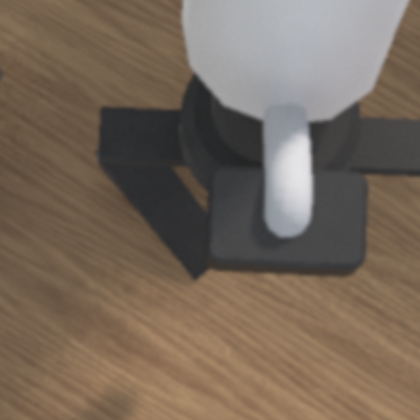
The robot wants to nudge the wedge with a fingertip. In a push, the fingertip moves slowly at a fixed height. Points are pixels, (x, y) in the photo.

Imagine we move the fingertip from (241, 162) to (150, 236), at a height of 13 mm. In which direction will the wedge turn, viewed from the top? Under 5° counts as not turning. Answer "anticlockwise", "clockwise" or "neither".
clockwise
